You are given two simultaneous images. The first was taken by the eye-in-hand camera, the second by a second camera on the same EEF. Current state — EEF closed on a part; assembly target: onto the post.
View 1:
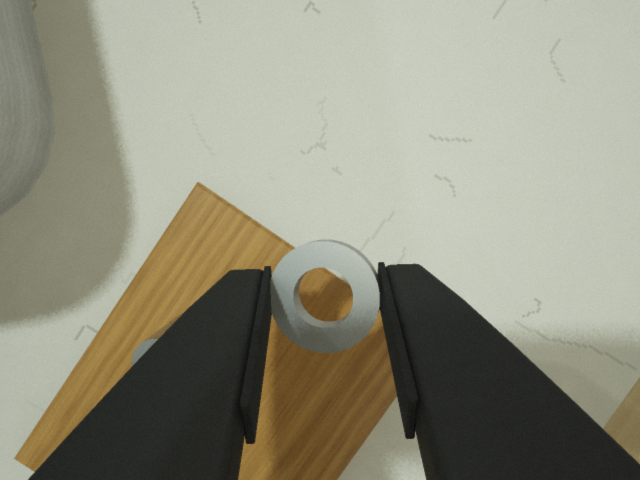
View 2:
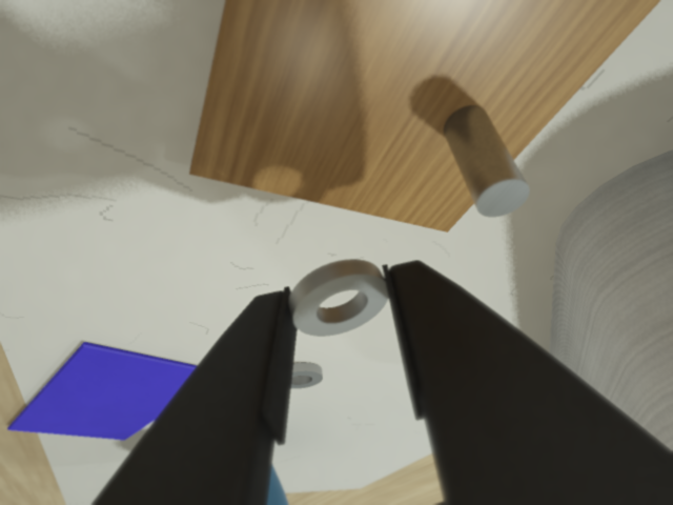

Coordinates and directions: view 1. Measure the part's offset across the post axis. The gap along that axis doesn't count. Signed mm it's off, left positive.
-32.2 mm
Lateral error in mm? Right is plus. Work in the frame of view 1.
32.2 mm
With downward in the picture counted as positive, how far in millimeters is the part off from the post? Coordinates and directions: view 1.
-13.7 mm
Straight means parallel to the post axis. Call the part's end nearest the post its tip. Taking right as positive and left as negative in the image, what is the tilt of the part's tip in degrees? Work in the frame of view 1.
11.4°
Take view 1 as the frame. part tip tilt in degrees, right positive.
11.4
